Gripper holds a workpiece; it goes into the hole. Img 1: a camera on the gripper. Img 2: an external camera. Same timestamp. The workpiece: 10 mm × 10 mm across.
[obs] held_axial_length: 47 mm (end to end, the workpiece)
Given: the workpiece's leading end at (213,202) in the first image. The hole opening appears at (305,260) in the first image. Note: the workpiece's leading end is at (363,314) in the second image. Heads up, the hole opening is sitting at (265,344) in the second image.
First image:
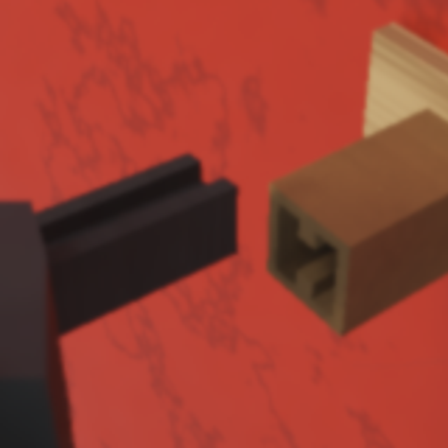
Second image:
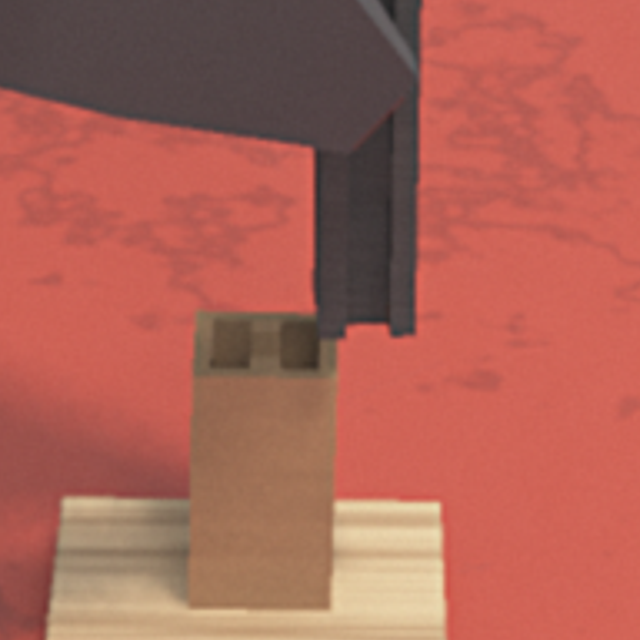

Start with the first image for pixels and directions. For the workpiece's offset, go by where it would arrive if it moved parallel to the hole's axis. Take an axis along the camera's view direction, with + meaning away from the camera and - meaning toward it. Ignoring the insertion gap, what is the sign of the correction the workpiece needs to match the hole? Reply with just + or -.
-
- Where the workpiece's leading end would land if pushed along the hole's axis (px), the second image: (362,372)
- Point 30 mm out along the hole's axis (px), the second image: (270,85)

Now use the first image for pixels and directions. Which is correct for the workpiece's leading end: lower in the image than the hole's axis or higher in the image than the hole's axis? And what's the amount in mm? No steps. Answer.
11.6 mm higher

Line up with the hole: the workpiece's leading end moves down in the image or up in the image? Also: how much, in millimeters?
11.6 mm down
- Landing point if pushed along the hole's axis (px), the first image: (256,182)

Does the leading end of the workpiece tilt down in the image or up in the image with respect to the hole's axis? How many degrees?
2° down
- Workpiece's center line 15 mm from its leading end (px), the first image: (111,246)

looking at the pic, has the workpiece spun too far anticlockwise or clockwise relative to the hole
anticlockwise

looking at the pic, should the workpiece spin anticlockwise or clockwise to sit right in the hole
clockwise
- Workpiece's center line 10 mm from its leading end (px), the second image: (364,231)
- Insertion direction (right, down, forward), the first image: [0.77, -0.37, 0.53]

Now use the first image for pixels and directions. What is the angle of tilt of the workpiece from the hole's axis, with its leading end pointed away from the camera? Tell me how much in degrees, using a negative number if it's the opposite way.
3
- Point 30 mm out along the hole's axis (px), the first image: (99,370)
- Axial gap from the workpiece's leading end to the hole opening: 6.8 mm
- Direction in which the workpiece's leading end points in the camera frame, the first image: [0.75, -0.33, 0.57]
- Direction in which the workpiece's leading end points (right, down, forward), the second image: [-0.07, 0.88, 0.47]
